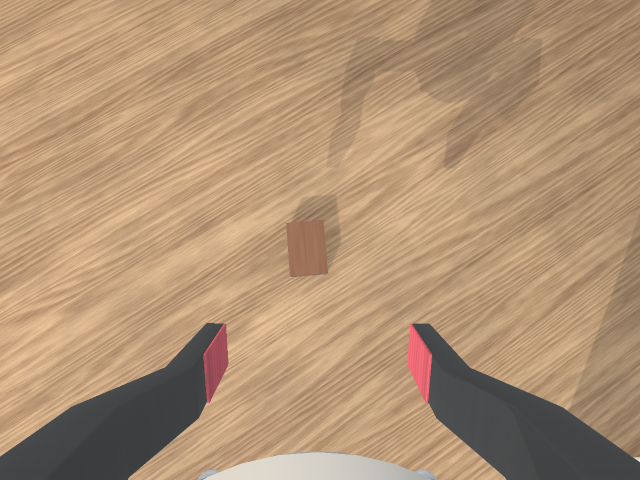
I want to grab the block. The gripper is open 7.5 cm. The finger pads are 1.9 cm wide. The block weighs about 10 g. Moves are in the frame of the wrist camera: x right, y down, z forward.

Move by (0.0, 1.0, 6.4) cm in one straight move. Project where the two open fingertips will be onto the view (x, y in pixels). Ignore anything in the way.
(258, 324) and (377, 324)

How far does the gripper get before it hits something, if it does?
All the way
